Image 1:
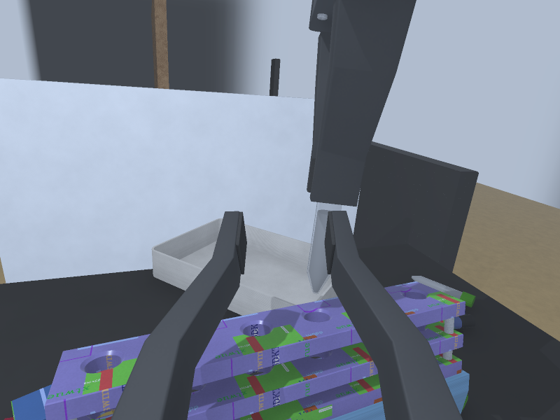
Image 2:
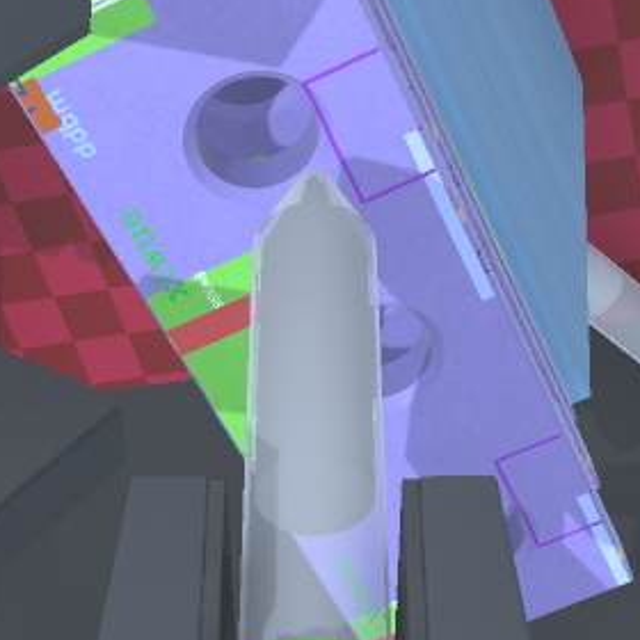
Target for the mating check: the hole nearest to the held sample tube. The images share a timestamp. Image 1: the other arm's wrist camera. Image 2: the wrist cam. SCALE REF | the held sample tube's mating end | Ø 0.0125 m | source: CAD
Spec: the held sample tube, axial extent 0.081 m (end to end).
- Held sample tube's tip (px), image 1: (315, 292)
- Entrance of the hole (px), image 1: (316, 315)
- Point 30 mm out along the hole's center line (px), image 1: (316, 259)
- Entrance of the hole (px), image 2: (258, 139)
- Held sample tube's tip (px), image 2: (314, 181)
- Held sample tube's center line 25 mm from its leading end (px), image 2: (314, 344)
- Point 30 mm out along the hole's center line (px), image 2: (283, 291)
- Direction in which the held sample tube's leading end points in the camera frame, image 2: [0.01, -0.73, 0.68]
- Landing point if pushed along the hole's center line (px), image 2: (304, 134)
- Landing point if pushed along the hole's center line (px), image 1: (315, 310)

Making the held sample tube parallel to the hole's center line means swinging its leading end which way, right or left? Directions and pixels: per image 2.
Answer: Left

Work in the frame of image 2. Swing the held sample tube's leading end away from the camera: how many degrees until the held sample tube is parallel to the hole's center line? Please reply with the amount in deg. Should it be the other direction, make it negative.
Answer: 6.7

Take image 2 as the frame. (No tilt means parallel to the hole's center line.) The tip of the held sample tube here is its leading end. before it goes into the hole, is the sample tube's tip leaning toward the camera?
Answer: yes
